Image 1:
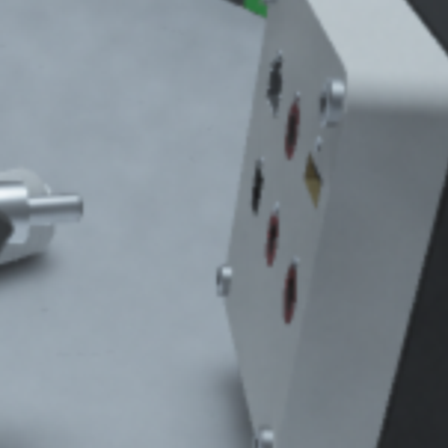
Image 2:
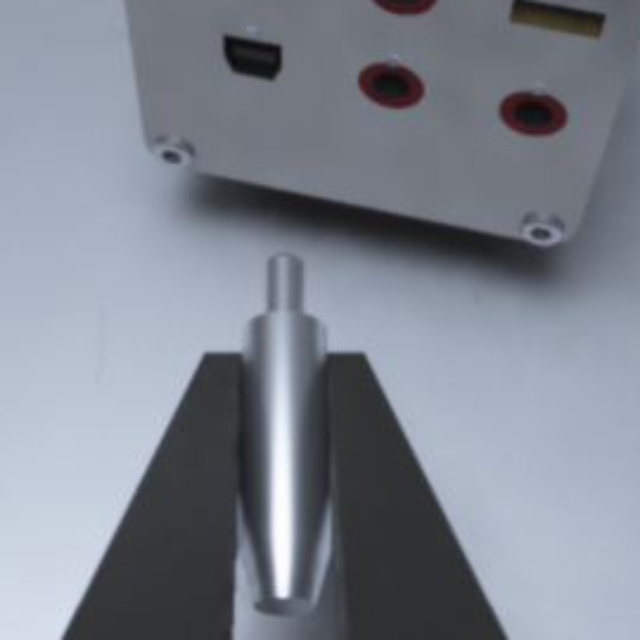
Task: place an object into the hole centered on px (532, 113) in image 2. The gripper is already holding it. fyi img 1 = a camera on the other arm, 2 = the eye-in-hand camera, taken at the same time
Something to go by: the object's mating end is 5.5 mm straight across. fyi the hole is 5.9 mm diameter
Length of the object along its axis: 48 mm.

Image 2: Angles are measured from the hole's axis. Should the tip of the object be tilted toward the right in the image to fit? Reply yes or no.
yes
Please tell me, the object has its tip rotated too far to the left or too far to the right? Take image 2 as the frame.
Too far to the left.
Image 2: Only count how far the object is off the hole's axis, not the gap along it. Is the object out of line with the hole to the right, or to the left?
left
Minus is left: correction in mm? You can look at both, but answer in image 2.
28.7 mm
